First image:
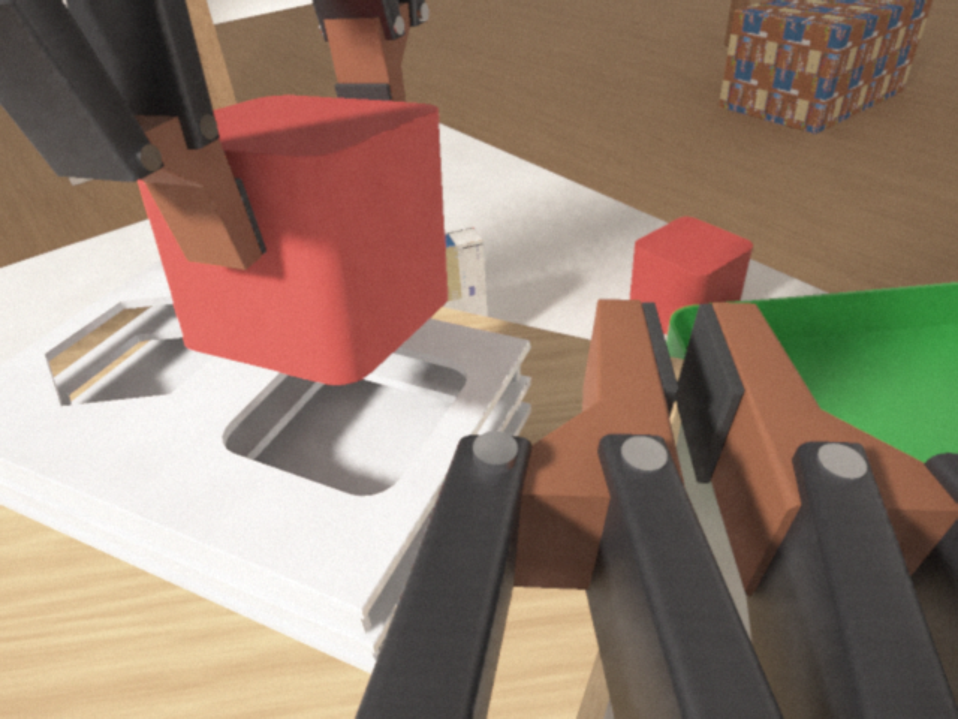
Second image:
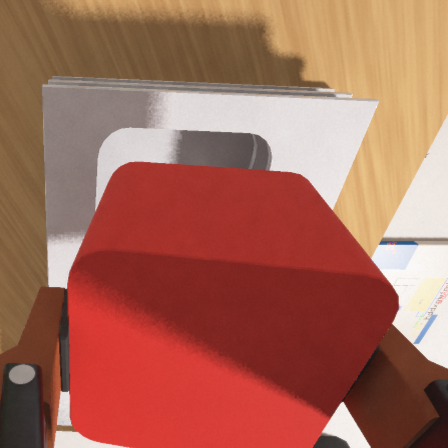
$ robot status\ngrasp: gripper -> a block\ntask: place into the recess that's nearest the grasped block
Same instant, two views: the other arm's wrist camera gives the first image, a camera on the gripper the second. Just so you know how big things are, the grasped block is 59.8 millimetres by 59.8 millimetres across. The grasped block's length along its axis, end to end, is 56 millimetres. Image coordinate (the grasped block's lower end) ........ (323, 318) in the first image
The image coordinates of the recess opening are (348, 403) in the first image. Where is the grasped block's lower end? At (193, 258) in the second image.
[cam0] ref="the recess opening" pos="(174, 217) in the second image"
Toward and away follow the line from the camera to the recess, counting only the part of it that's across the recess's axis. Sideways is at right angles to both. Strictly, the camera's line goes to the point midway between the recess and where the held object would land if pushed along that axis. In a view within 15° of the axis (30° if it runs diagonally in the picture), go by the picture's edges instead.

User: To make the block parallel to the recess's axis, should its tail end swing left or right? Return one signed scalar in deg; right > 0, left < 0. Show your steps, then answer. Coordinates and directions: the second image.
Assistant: Leading end at (193, 258)
50 mm back along its center line: (198, 360)
If it were straight, that would be at (232, 359)
The difference has a component of 31.8 px left
At about 4.46 px/mm, that's 31.8 / 4.46 = 7.1 mm
Its tail end leans asin(7.1 / 50) = 8° that way, so its leading end points right
=> 8

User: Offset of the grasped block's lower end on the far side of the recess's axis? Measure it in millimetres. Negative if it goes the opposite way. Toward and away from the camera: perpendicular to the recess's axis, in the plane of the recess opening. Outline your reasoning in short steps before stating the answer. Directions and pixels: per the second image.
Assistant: The second image: leading end at (193, 258), recess at (174, 217)
The first image: leading end at (323, 318), recess at (348, 403)
Let g be the gap along the axis, d the offset away from the second image's camera, and s the offset to the right in the second image
s ≈ 0.8 mm
In the second image it looks 15.0 mm out along the axis: 0.4 g + 0.92 d - 0.01 s = 15.0
In the first image it looks 26.4 mm out along the axis: 0.75 g + 0.15 d - 0.64 s = 26.4
Solving: g = 35.7 mm, d = 0.8 mm
=> 0.8

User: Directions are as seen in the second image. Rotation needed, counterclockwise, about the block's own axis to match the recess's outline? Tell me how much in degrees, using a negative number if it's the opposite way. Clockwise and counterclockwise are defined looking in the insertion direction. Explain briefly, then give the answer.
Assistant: Across its leading end, its midline runs from (104, 250) to (287, 268)
Matched to the recess, that would run from (104, 248) to (286, 269)
So it's rolled about 1° counterclockwise
=> -1

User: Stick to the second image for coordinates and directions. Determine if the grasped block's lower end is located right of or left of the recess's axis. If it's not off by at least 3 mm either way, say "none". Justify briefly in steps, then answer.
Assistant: Leading end at (193, 258), recess at (174, 217)
Gap along the axis ≈ 35.7 mm
Pushed straight in, it lands at (177, 218)
Its miss has a component of 2.2 px right
Scale that way ≈ 2.58 px/mm
Offset = 2.2 / 2.58 = 0.9 mm
=> none

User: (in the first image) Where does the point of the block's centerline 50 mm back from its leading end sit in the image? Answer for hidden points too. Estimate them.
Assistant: (295, 145)

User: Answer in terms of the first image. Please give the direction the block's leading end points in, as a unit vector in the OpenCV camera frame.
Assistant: [0.02, 0.86, 0.52]

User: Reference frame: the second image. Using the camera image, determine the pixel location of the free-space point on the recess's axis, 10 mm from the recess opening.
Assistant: (178, 227)

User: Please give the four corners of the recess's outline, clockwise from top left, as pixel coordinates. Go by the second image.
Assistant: (99, 126), (280, 134), (233, 288), (91, 282)

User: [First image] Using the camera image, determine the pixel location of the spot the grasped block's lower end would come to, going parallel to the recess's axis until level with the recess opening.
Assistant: (346, 405)

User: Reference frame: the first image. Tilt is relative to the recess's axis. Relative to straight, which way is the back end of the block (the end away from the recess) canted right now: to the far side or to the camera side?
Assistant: Far side
